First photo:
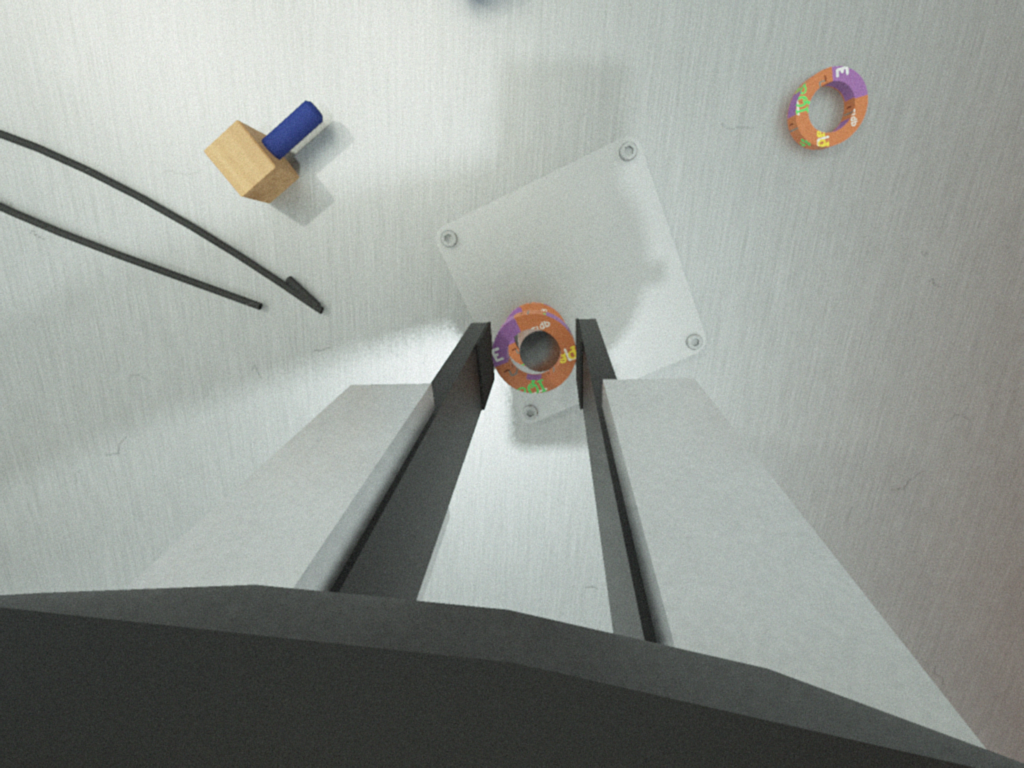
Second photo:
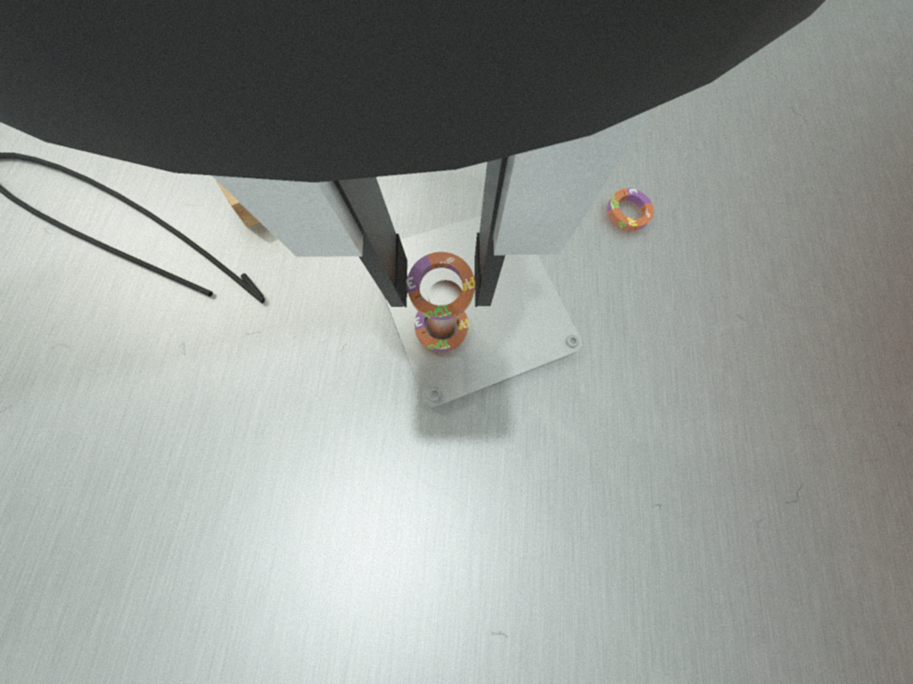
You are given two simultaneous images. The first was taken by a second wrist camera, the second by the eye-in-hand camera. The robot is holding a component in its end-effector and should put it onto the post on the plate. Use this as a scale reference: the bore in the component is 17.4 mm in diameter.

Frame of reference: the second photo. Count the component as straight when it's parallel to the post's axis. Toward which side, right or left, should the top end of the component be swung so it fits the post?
right
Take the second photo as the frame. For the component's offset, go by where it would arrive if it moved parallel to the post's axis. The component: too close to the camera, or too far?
Too far
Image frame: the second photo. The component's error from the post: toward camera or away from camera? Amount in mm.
Away from camera, 1.1 mm.
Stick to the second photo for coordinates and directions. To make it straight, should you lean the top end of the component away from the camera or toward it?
away
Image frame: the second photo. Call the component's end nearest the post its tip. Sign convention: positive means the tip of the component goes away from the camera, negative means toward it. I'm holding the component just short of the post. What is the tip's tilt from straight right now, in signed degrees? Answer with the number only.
8
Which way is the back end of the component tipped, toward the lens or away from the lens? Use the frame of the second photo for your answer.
Toward the lens
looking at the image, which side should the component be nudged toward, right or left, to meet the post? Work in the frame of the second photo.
right
